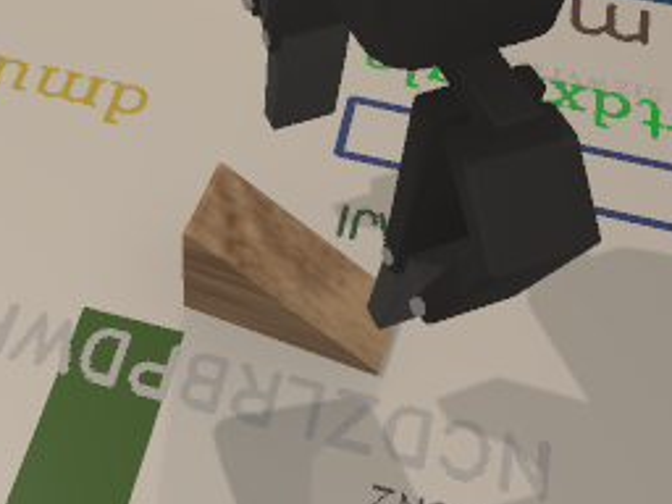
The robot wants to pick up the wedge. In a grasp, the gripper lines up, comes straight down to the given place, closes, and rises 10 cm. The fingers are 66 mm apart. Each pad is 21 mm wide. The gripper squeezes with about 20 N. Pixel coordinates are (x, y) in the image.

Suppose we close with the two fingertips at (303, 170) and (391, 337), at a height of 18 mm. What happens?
It slips out of the fingers as they lift.
